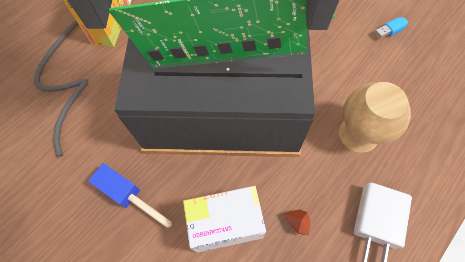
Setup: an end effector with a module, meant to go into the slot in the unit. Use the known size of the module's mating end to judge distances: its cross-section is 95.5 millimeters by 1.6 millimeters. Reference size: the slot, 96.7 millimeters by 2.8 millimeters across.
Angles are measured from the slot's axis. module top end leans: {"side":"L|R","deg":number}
{"side":"L","deg":10}
